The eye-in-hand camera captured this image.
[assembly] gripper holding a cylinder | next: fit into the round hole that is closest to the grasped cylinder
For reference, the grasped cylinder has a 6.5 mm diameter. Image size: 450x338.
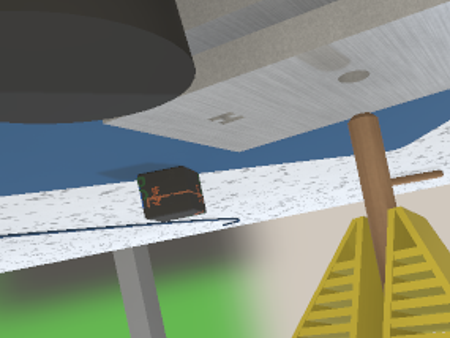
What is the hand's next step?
It's lined up and straight, so slide it straight in.
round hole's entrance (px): [353, 76]
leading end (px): [361, 115]
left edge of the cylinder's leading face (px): [351, 117]
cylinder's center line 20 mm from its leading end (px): [381, 209]
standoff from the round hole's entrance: 8.4 mm
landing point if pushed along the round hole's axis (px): [353, 76]
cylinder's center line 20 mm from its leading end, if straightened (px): [381, 209]
